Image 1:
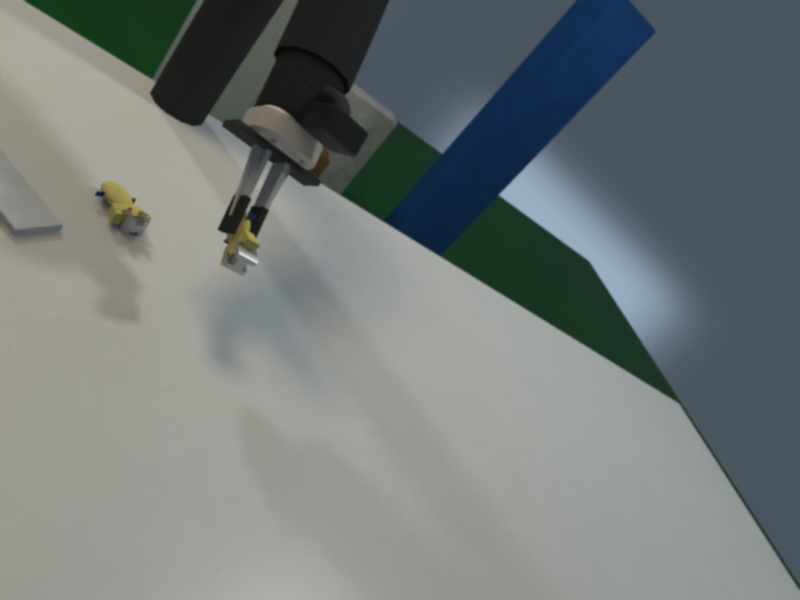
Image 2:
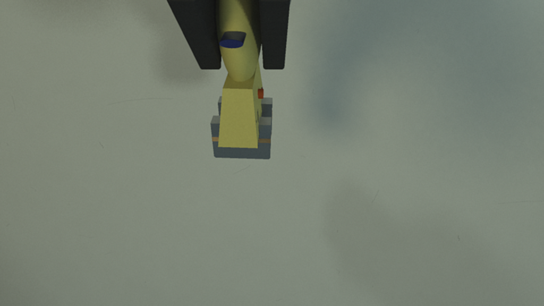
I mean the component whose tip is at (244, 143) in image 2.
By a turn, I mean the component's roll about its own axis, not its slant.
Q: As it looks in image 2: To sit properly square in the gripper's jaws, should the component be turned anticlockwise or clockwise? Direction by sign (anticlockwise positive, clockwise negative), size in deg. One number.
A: +2
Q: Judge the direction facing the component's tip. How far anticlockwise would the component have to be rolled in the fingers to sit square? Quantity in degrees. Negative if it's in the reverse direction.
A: -2
